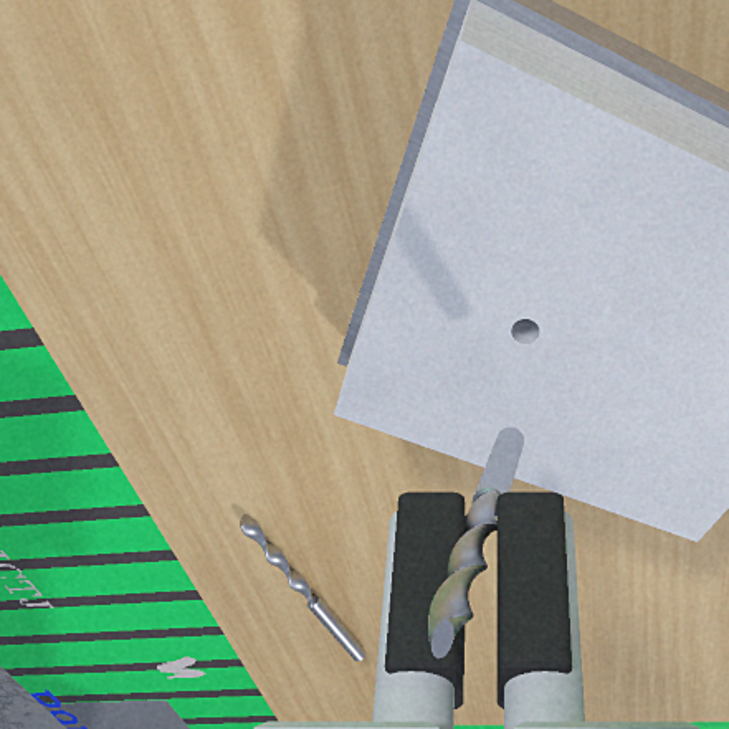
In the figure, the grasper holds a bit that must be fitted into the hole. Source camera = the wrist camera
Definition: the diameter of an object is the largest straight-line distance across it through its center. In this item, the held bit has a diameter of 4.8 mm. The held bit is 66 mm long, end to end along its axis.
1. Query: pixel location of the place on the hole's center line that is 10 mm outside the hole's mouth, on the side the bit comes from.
(523, 366)
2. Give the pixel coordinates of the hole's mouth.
(525, 331)
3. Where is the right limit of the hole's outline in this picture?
(539, 332)
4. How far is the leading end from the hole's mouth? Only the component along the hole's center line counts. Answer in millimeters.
16.4 mm
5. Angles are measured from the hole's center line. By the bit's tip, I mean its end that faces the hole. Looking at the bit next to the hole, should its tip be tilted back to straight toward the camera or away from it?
Its tip should be tilted back toward the camera.
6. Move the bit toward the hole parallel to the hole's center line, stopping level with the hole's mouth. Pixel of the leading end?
(514, 380)
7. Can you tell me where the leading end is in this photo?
(510, 439)
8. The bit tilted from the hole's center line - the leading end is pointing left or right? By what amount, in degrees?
5° right
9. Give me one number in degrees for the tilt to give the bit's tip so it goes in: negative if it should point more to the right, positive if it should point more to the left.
+5°
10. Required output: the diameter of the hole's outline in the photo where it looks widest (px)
29
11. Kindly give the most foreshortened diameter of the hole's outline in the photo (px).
25
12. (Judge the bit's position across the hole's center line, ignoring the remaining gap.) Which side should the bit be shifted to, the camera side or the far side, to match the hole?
The camera side, 10.5 mm.
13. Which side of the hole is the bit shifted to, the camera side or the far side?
The far side, 10.5 mm.
